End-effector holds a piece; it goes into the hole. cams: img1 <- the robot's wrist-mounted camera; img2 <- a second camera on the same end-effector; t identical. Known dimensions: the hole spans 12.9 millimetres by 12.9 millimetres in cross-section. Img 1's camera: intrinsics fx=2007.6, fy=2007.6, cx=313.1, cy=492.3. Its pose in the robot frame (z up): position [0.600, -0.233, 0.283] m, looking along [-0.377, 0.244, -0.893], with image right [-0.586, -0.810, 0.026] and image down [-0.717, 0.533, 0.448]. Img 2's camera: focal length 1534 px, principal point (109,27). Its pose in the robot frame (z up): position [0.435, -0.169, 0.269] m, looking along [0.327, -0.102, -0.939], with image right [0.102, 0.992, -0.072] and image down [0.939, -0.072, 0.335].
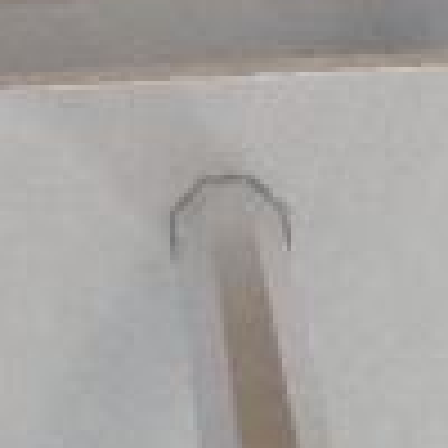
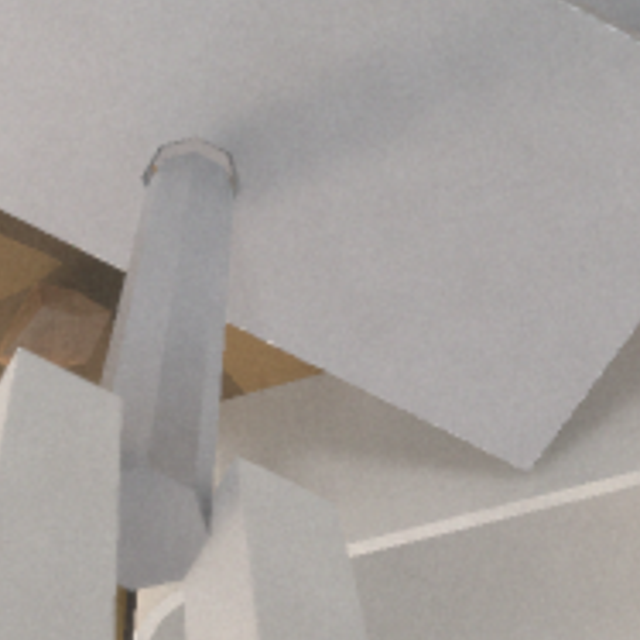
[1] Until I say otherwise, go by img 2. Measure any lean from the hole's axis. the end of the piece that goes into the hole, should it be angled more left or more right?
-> left

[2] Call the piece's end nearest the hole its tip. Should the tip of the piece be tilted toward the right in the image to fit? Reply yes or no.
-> no

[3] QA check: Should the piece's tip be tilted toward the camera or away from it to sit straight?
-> The tip should be tilted 6° toward the camera.

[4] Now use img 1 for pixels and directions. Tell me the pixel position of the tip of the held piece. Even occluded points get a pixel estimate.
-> (227,234)

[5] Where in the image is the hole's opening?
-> (230,233)

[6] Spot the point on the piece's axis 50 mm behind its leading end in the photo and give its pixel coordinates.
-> (261,434)

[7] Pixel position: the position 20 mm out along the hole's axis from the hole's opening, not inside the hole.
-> (228,292)

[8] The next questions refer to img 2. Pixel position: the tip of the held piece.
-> (190,192)

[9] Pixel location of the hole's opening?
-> (191,182)

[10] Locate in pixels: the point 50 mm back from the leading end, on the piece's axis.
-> (168,333)

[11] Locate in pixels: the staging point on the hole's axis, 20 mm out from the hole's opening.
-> (188,242)

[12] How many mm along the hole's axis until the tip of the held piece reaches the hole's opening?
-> 2.3 mm

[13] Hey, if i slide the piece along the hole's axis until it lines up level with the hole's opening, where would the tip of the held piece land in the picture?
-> (190,186)

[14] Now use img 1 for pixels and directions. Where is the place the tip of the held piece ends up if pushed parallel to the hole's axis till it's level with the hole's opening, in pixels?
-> (228,228)

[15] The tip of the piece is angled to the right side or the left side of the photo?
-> It is angled to the left side.
